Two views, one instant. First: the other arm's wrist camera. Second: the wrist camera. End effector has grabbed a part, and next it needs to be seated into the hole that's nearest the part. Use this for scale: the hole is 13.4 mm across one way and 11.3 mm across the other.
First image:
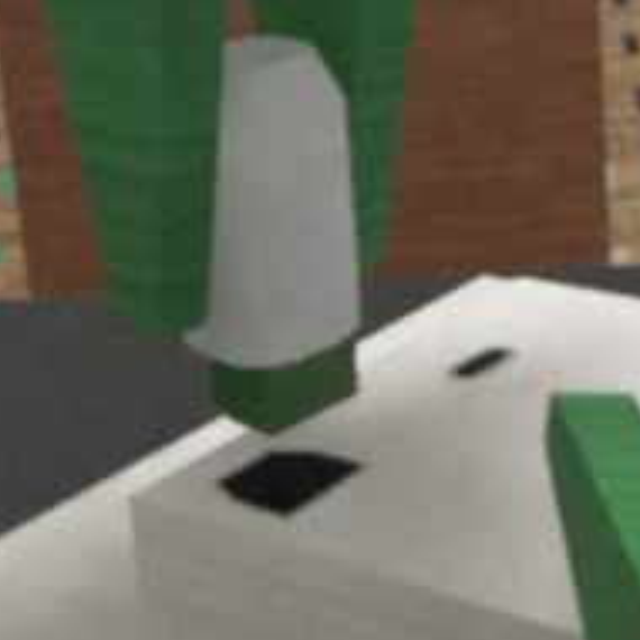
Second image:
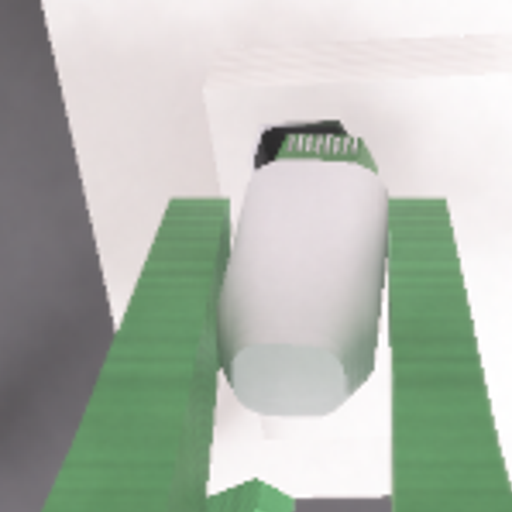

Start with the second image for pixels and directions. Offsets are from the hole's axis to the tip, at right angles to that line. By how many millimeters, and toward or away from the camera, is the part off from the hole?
3.8 mm toward the camera.
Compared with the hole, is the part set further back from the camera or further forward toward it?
Further forward
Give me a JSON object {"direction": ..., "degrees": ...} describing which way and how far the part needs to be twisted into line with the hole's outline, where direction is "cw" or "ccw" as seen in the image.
{"direction": "ccw", "degrees": 6}
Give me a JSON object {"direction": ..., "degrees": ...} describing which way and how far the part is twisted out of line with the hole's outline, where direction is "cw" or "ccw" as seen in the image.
{"direction": "cw", "degrees": 6}
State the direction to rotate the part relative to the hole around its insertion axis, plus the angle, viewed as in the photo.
counterclockwise, 6°
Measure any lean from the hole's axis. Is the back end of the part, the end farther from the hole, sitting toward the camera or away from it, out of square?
Away from it
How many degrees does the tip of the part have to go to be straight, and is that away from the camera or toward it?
2°, away from the camera
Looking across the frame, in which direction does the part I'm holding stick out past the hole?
To the right.
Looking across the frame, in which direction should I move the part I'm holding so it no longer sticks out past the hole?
To the left.
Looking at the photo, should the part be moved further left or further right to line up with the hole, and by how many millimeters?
Further left, 2.7 mm
